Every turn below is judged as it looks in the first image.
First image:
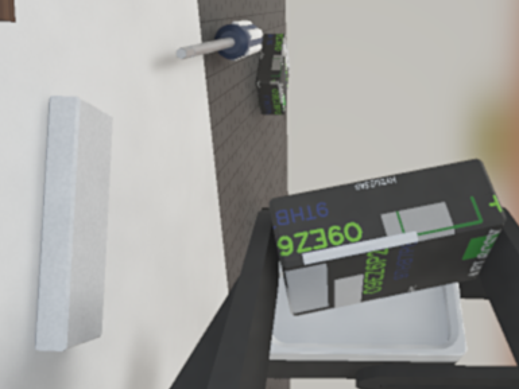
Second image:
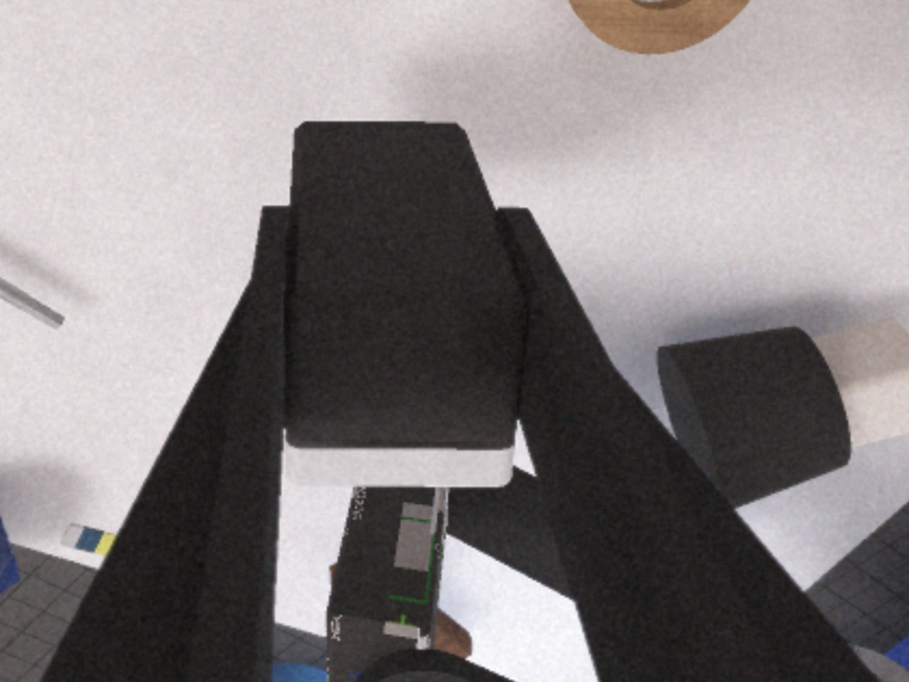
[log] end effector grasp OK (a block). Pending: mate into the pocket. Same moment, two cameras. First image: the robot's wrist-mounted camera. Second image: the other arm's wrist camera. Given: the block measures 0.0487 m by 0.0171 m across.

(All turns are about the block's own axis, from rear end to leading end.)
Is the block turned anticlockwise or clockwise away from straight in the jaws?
Anticlockwise
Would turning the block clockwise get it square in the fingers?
Yes
